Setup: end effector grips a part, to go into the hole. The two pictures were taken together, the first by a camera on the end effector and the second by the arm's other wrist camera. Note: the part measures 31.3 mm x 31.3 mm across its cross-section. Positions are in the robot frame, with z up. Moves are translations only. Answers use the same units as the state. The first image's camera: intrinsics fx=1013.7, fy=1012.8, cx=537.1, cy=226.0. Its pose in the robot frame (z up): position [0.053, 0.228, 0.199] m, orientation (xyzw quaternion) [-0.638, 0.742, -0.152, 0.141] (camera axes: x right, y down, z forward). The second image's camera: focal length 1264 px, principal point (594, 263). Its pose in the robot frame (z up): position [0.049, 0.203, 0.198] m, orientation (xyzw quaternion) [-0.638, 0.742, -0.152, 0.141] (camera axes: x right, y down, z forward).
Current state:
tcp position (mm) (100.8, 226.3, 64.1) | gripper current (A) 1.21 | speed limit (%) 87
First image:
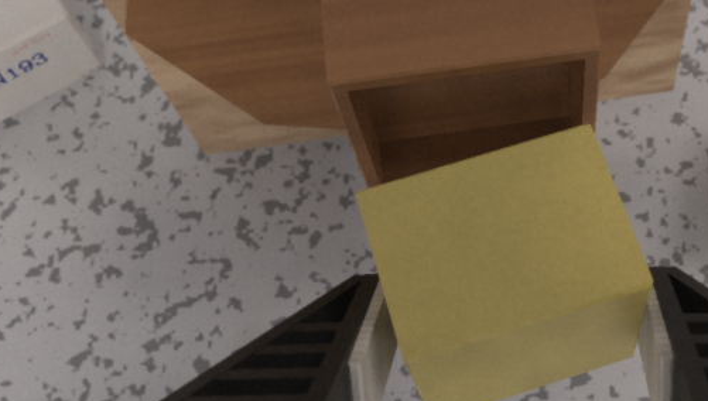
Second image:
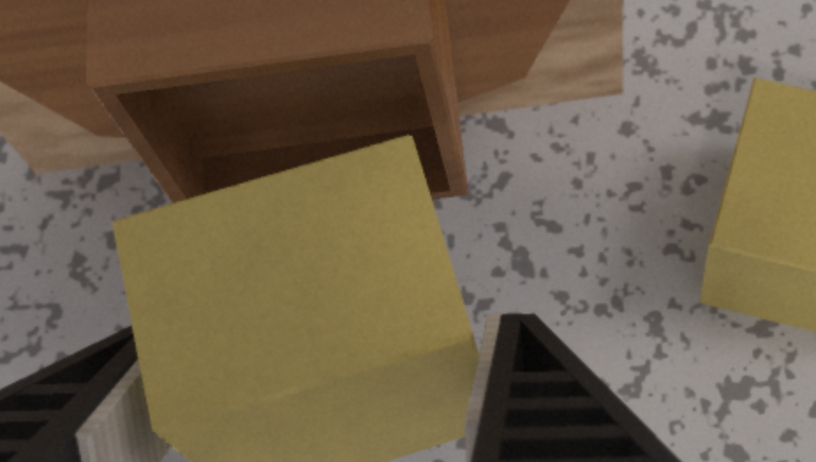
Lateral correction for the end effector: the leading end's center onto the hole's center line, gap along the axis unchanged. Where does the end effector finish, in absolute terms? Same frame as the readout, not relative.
(100.8, 225.7, 62.7)
